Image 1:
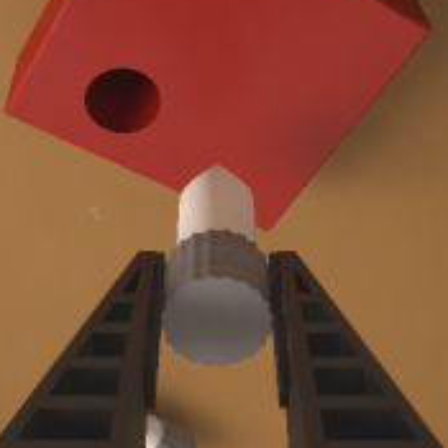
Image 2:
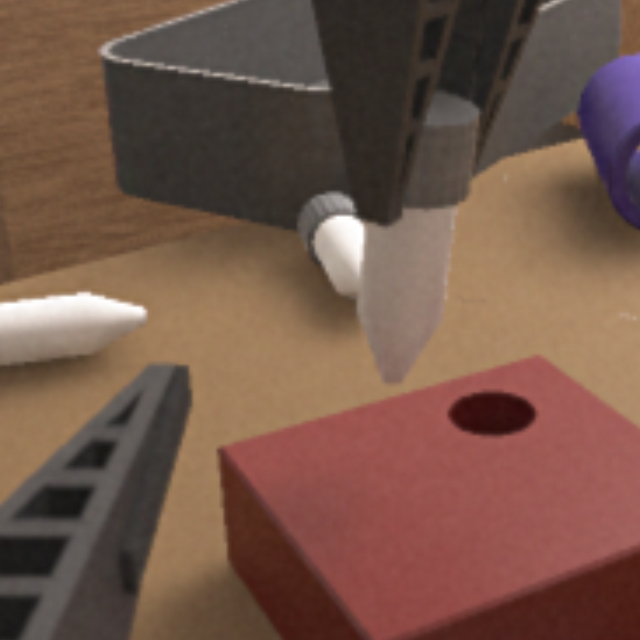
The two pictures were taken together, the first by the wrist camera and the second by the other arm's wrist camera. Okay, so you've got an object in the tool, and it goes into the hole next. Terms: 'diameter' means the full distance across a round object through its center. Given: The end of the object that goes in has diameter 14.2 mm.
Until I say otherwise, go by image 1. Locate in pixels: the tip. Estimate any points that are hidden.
(216, 172)
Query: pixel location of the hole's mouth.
(123, 101)
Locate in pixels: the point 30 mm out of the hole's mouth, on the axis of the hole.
(117, 187)
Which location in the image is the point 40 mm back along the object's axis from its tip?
(216, 290)
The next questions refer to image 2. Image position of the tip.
(392, 379)
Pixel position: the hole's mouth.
(492, 413)
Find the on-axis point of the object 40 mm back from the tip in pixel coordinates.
(416, 158)
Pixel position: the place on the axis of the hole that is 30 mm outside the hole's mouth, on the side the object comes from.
(491, 262)
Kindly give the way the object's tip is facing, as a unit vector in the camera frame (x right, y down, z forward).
[-0.11, 0.91, 0.40]
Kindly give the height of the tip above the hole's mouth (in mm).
14.0 mm
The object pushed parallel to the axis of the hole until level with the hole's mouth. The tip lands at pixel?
(394, 450)
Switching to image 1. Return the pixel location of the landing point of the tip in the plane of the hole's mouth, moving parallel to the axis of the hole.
(213, 134)
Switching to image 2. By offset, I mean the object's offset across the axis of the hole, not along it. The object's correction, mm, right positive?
17.3 mm
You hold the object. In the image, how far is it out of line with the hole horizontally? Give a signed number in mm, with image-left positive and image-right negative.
+17.3 mm
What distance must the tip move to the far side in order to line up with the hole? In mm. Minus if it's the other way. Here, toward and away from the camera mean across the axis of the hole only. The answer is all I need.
+11.9
